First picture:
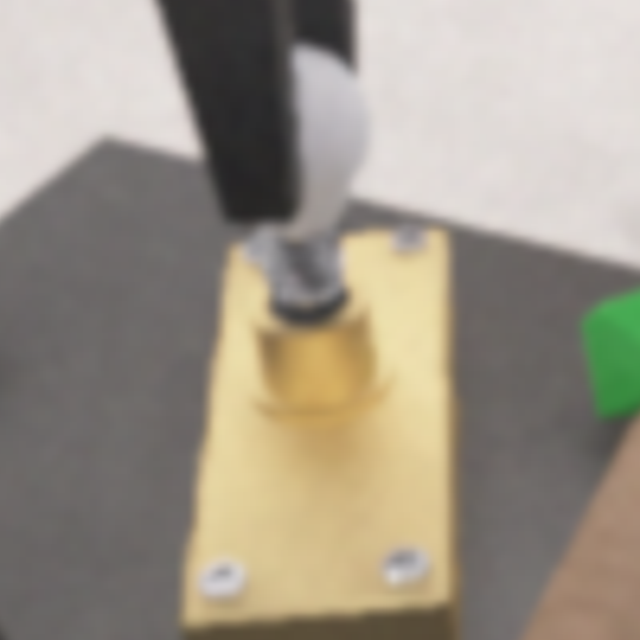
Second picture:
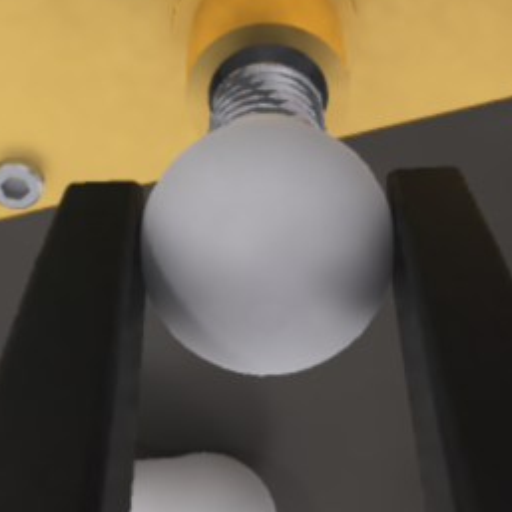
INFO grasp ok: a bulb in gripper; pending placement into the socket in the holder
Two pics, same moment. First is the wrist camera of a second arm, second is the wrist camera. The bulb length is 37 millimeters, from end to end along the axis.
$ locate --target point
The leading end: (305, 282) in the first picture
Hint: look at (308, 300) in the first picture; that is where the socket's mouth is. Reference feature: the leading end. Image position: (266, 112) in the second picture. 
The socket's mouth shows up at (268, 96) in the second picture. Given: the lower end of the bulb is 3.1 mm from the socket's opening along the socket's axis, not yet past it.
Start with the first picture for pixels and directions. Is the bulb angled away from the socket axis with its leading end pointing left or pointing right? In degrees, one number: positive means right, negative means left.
-3
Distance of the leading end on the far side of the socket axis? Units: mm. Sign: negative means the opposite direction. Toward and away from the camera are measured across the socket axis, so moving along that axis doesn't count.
0.2
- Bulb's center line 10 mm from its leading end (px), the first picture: (300, 224)
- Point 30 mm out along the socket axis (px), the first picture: (279, 122)
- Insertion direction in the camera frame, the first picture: [0.06, 0.82, 0.57]
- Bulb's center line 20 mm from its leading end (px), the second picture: (267, 211)
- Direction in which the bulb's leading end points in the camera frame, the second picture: [-0.07, -0.44, 0.89]
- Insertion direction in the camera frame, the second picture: [-0.08, -0.49, 0.87]
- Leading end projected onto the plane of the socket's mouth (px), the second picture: (266, 97)
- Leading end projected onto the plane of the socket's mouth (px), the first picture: (308, 299)
